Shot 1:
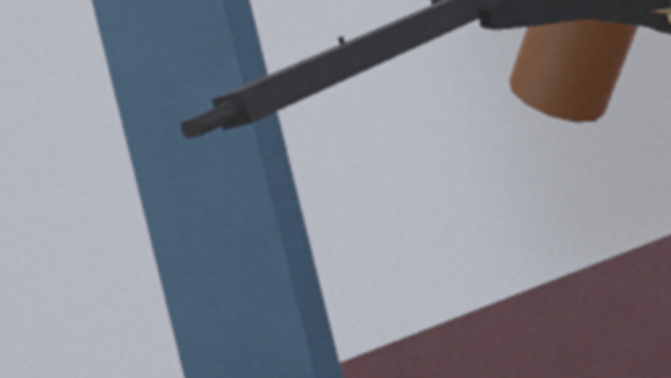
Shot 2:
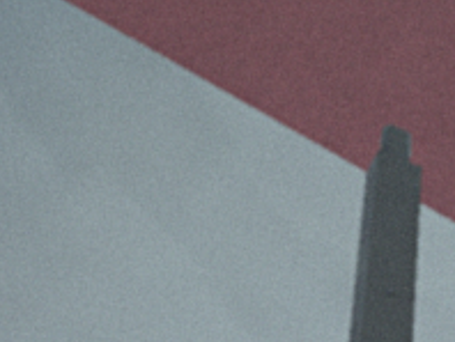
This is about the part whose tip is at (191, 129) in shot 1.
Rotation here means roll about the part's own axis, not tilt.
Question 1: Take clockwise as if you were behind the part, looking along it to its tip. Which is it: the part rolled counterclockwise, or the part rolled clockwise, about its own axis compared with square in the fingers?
clockwise

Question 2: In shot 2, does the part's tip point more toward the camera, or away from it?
away

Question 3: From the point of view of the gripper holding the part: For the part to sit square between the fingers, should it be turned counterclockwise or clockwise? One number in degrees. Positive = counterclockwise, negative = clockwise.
21
